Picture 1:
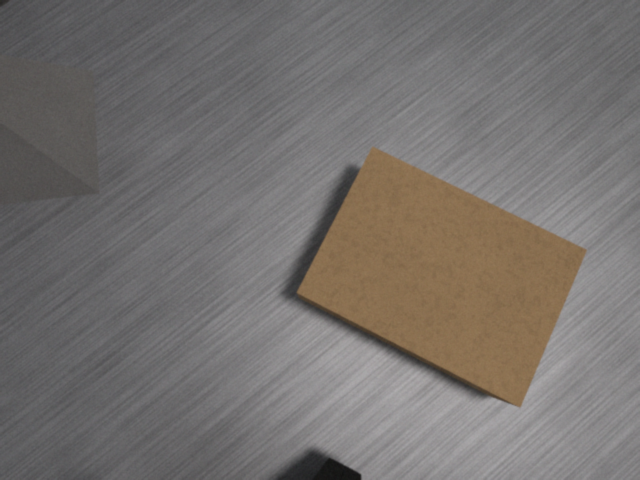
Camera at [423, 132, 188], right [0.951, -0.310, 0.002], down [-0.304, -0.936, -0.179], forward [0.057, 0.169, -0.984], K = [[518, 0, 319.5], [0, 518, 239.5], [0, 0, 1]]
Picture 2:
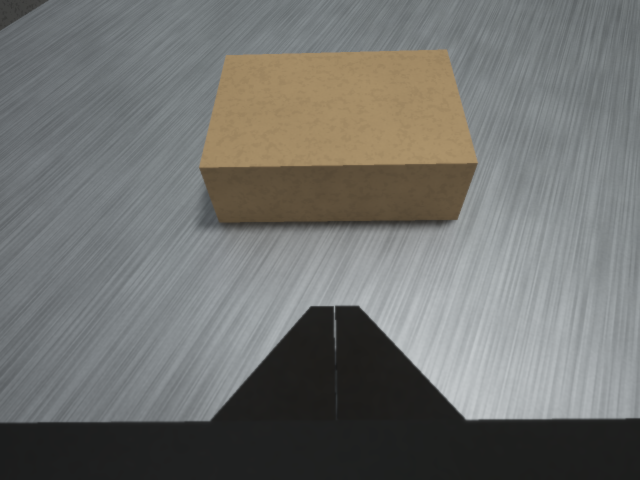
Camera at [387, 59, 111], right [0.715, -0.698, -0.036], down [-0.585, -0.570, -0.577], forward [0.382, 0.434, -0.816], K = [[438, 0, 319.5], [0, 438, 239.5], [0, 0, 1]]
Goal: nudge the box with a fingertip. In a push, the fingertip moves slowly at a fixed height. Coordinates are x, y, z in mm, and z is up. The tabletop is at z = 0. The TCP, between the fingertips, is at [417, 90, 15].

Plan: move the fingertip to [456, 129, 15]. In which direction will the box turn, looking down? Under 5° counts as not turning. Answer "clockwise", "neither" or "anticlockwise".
neither
